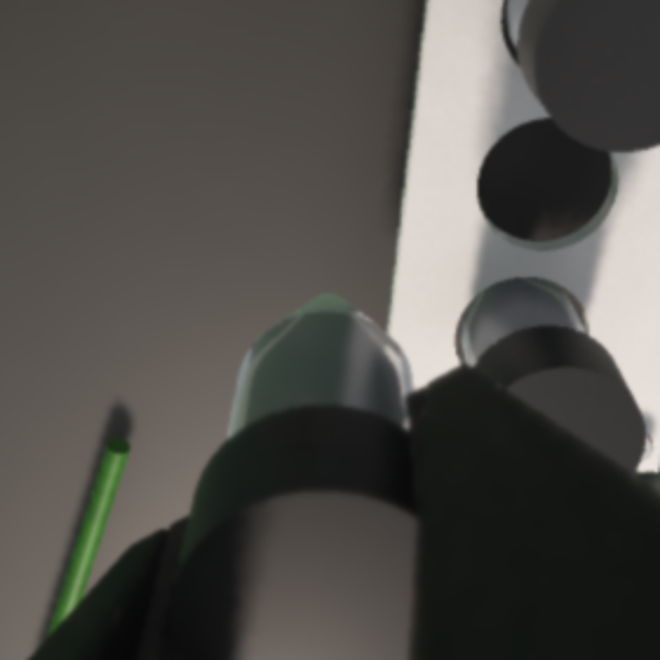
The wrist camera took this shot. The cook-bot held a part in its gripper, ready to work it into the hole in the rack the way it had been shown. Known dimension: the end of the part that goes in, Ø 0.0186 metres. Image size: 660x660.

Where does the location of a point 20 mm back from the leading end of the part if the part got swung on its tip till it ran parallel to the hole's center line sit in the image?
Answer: [325, 409]

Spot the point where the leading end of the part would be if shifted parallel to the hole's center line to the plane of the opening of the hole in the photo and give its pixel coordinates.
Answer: [330, 226]

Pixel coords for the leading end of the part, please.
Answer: [328, 310]

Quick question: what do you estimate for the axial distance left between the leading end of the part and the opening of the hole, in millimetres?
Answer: 25

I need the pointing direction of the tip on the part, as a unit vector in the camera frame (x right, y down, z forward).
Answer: [-0.03, -0.28, 0.96]

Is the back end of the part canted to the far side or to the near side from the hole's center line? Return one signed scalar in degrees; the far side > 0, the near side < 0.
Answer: 0

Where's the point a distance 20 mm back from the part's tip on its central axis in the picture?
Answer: [325, 409]

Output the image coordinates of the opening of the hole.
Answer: [547, 185]
